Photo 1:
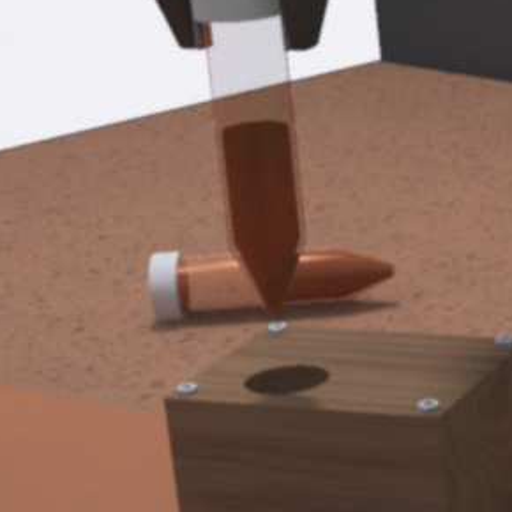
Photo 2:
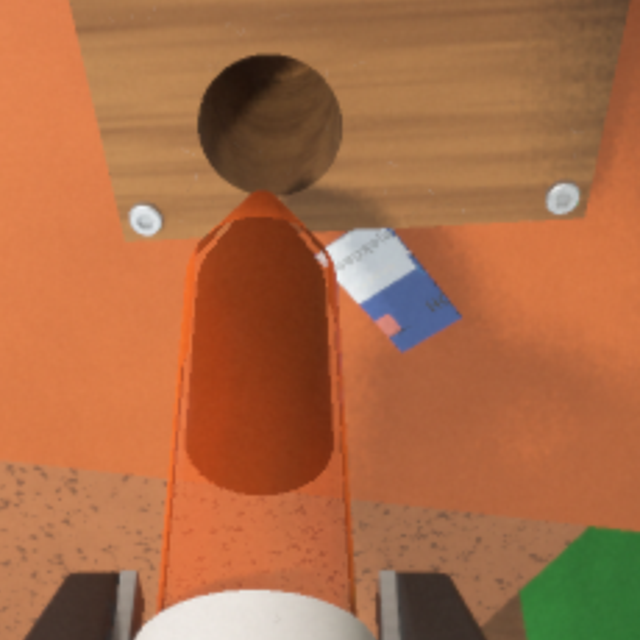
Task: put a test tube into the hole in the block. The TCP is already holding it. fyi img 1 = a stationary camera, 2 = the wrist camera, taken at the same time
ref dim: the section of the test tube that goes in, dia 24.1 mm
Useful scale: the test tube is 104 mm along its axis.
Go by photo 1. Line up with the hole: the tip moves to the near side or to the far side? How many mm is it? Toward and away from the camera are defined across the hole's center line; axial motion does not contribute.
0 mm
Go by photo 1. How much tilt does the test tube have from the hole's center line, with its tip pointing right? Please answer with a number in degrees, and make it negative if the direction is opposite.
-1
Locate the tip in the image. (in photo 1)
[274, 308]
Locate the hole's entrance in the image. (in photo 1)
[286, 379]
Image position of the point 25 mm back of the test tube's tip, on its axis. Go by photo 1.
[266, 231]
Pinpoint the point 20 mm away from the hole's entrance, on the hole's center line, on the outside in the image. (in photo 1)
[279, 318]
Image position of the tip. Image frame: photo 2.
[262, 206]
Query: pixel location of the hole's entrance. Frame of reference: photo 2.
[270, 129]
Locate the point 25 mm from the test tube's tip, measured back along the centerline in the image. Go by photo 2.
[261, 298]
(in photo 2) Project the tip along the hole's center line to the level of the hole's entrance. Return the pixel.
[265, 133]
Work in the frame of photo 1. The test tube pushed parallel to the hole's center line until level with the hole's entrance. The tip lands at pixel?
[283, 380]
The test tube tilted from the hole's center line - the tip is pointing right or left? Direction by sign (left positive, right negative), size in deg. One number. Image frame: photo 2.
1
